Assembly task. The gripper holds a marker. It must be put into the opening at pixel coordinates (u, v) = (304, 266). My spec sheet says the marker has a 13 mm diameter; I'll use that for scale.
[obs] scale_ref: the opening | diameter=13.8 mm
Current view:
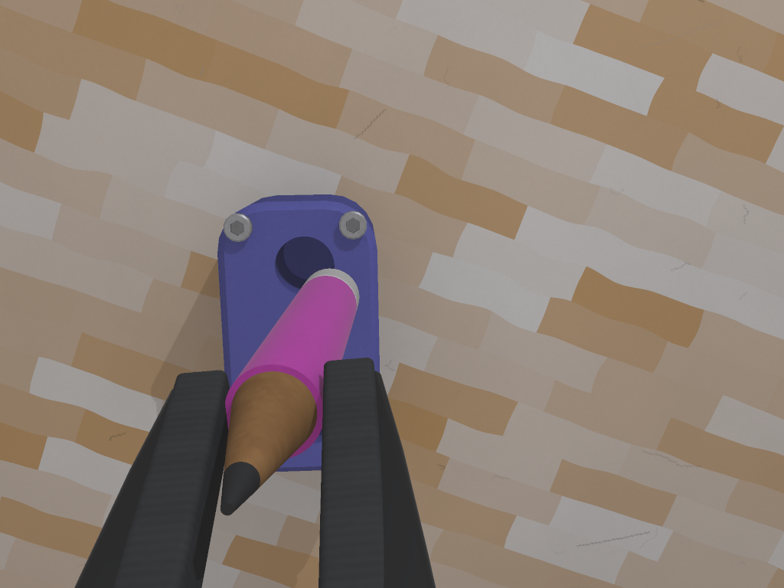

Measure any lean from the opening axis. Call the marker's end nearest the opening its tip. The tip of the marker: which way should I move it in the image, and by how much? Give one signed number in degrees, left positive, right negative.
3.5°
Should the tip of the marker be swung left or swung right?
It should be swung left.
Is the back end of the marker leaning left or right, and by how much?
Left, 3.5°
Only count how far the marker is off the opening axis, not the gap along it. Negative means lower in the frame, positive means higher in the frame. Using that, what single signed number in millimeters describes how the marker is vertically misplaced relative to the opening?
-6.0 mm
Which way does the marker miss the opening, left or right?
right
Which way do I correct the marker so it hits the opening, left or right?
left
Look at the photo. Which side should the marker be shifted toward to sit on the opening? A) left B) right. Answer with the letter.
A
